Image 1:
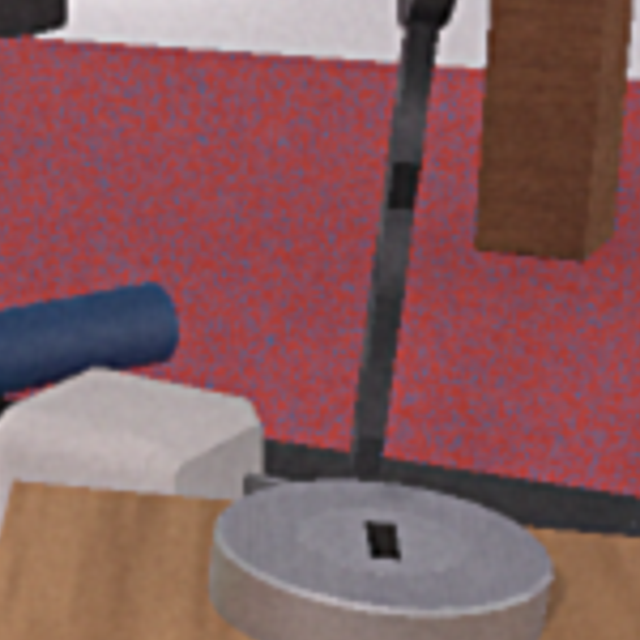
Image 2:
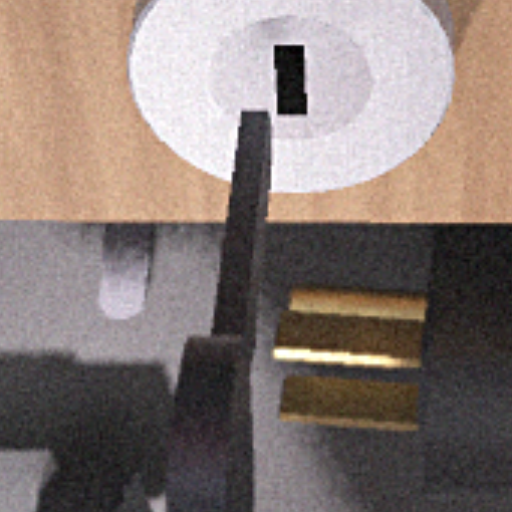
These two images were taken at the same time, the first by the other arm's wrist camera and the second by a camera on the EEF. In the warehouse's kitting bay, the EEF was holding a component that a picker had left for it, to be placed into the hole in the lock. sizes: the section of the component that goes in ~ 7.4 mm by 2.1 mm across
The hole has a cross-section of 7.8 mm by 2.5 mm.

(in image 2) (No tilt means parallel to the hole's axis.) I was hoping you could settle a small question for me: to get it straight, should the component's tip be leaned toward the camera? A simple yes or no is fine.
Yes

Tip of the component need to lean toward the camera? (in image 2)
Yes

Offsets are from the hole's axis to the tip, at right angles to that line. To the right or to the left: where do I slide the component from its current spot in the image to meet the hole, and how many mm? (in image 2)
To the right, 2.2 mm

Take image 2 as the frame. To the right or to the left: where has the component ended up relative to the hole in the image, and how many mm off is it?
To the left, 2.2 mm

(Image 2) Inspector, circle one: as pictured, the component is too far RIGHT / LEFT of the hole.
Left
